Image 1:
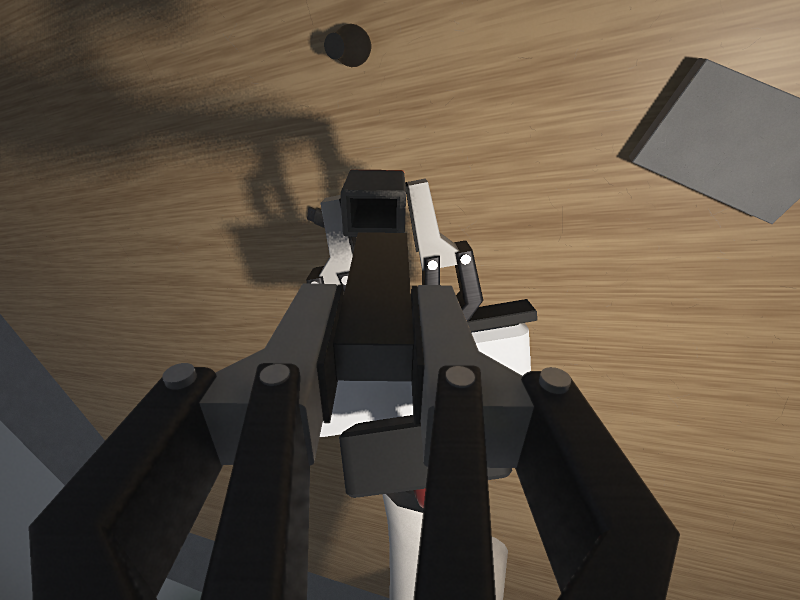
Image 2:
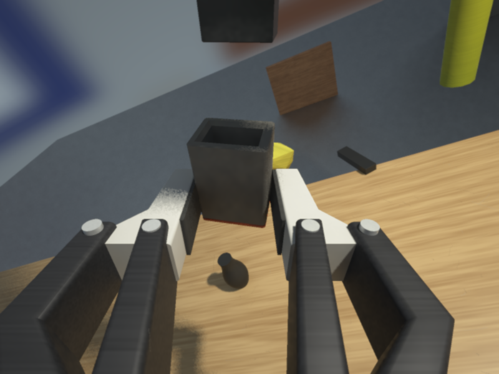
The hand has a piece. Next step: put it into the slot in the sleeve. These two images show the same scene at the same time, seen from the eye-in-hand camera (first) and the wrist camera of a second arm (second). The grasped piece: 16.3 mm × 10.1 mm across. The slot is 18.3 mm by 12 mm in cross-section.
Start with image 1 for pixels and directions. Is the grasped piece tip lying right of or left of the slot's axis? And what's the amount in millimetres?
right, 4.5 mm
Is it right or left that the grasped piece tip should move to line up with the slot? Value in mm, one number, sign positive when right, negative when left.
-4.5
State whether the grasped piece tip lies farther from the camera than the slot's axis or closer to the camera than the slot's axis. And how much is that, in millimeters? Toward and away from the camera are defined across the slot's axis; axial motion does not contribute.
farther, 1.7 mm
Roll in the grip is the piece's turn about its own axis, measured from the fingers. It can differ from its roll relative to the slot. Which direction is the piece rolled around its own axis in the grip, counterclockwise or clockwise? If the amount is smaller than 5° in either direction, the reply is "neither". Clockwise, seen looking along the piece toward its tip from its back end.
neither
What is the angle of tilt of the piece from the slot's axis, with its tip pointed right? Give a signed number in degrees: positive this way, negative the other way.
0
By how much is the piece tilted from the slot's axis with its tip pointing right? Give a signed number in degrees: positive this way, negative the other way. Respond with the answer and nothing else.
0
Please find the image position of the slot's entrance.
(373, 214)
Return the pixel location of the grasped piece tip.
(382, 246)
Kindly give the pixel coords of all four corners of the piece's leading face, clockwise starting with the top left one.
(358, 232), (406, 232), (406, 260), (359, 259)
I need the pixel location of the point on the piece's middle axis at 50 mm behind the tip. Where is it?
(376, 332)
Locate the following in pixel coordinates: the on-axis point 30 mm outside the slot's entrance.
(369, 244)
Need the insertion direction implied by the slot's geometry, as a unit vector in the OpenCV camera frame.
[0.00, -0.53, 0.85]
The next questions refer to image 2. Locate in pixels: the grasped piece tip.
(241, 38)
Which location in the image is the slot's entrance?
(232, 132)
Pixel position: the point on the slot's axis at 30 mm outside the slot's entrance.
(224, 18)
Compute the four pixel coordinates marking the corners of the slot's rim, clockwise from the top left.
(211, 121), (263, 125), (258, 144), (199, 139)
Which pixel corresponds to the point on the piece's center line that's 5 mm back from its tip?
(240, 12)
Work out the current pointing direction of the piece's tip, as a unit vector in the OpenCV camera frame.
[0.03, 0.74, 0.67]
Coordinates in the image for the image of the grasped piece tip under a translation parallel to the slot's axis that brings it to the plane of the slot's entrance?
(244, 136)
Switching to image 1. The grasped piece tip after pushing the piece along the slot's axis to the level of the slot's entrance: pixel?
(384, 220)
